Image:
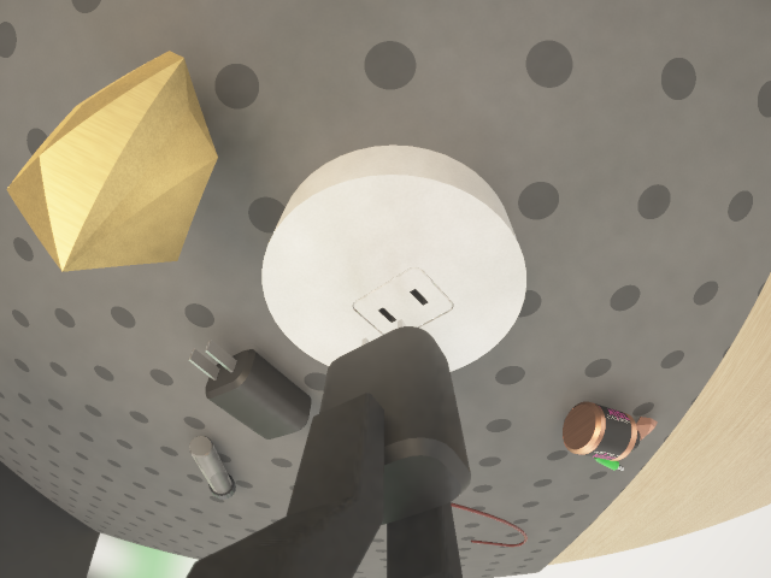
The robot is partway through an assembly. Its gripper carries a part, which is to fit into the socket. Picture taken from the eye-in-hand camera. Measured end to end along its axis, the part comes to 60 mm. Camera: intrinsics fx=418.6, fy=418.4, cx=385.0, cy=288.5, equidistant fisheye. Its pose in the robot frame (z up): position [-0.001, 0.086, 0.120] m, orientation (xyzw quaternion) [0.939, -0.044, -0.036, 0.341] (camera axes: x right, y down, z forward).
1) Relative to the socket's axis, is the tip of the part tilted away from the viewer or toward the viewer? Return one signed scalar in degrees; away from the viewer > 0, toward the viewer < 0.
14
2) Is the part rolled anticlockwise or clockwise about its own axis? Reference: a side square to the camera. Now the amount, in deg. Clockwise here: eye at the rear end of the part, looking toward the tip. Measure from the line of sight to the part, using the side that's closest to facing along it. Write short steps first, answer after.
Across its tip, its midline runs from (367, 346) to (406, 326)
Square to the camera, that would run from (364, 336) to (409, 336)
So it's rolled about 31° anticlockwise
Answer: 31 degrees anticlockwise
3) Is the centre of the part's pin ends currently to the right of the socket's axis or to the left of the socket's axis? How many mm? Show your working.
Tip at (387, 336), socket at (402, 306)
Gap along the axis ≈ 8.6 mm
Pushed straight in, it lands at (387, 317)
Its miss has a component of 14.7 px to the left
Scale that way ≈ 3.13 px/mm
Offset = 14.7 / 3.13 = 4.7 mm
Answer: 4.7 mm left
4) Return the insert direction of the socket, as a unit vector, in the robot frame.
[0.00, 0.00, -1.00]
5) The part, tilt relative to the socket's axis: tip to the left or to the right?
left
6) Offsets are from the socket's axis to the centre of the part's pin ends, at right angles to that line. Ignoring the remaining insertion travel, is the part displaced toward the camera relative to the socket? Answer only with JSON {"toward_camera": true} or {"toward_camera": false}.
{"toward_camera": false}
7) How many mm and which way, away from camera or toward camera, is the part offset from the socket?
4.9 mm away from the camera.
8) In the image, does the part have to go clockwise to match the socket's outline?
No.
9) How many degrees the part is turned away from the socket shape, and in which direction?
8° clockwise
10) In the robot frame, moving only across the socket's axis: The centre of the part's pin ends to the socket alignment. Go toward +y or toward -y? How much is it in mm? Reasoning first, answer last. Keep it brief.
Move to the right ≈ 4.7 mm, along [0.99, -0.11, 0.00]
Move away from the viewer ≈ -4.9 mm, along [-0.11, -0.99, 0.00]
y: 4.7 × -0.11 + -4.9 × -0.99 = 4.3 mm
Answer: 4.3 mm +y
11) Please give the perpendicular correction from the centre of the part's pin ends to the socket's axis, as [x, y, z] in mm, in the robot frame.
[5.2, 4.3, 0.0]
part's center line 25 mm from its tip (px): (387, 387)
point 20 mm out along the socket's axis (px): (402, 354)
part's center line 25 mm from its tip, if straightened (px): (383, 403)
